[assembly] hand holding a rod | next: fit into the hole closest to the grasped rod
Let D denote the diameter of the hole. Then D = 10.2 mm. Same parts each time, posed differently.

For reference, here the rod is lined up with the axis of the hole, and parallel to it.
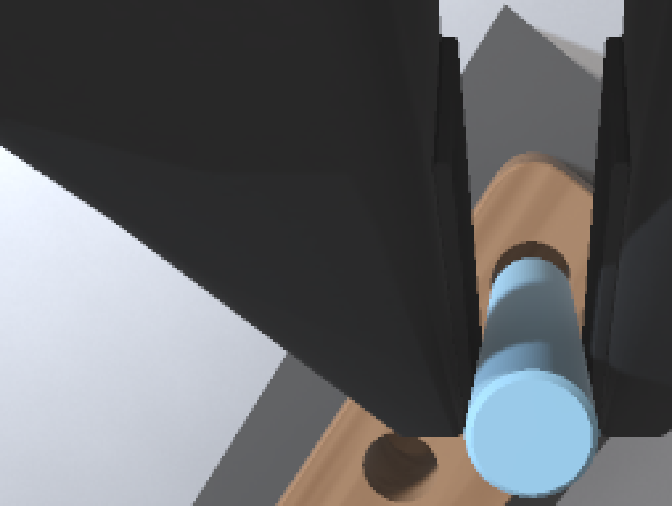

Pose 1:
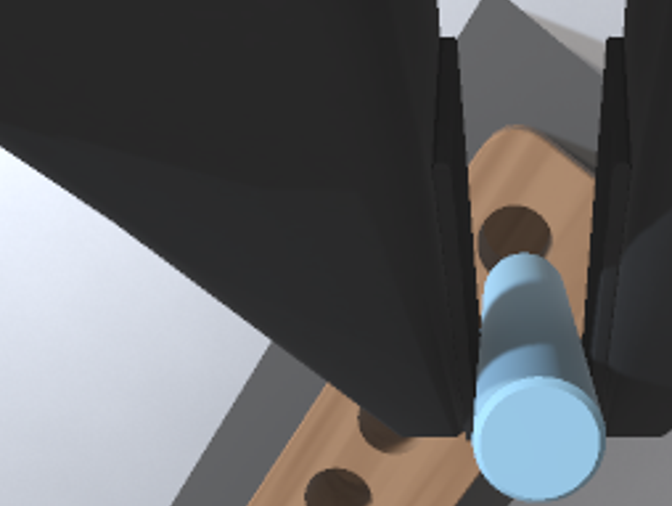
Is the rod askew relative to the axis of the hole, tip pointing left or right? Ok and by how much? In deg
Left, 1.7°
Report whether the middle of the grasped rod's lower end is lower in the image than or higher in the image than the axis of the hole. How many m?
Lower, 0.0026 m
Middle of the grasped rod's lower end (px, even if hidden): (524, 294)
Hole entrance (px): (515, 245)

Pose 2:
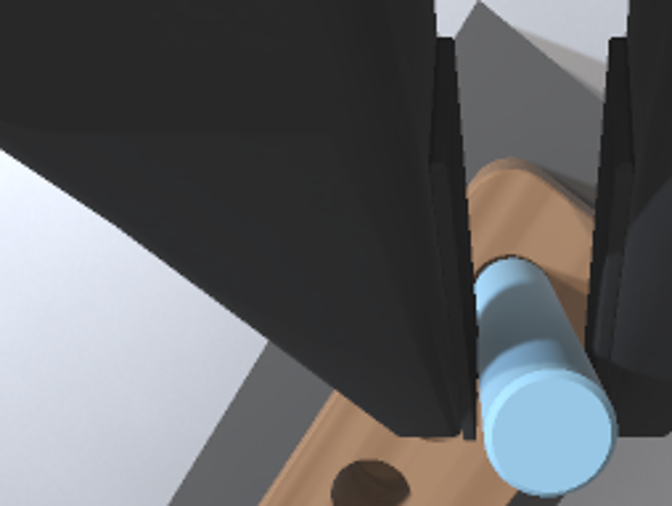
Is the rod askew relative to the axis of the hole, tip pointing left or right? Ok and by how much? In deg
Left, 2.9°
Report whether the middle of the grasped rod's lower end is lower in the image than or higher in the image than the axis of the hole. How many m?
Higher, 0.0001 m
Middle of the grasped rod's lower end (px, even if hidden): (512, 299)
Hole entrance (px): (510, 299)
